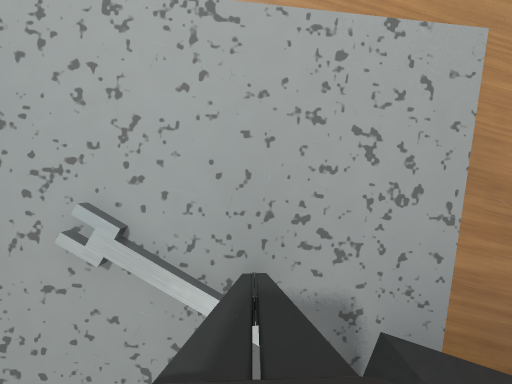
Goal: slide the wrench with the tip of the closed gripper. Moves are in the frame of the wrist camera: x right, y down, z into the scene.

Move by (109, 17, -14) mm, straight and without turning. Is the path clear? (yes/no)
yes
